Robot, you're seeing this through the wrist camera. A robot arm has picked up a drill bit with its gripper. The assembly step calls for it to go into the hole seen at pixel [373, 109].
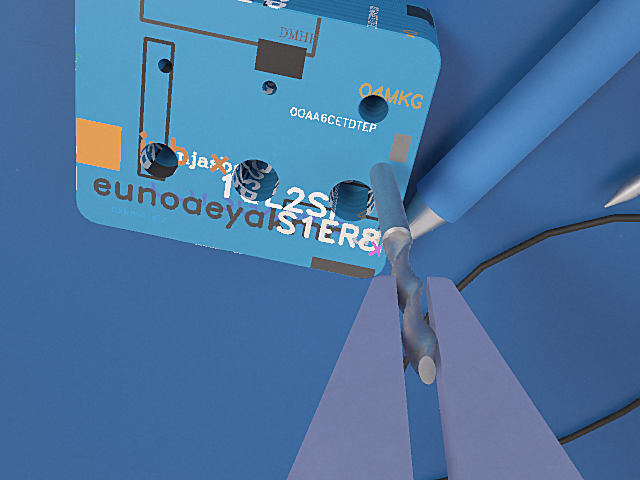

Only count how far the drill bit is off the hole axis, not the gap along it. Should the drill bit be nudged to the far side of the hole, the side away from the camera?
No

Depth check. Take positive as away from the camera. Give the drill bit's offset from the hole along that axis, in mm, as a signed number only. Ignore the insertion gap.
+13

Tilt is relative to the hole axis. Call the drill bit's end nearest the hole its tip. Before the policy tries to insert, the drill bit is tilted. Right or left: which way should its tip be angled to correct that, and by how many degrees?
Right, 7 degrees

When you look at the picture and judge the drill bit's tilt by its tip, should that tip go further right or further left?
The tip should go further right.

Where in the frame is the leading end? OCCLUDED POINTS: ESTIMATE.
(381, 172)

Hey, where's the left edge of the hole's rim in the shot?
(358, 109)

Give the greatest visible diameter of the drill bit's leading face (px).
20 px

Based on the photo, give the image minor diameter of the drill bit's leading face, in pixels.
18 px

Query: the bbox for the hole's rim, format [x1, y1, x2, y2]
[358, 95, 388, 123]

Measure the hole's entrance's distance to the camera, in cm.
17.9 cm

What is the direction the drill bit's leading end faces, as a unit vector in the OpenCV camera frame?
[-0.03, -0.53, 0.85]

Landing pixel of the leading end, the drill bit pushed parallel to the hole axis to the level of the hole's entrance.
(382, 157)

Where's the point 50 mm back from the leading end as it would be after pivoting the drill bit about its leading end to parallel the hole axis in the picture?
(375, 288)
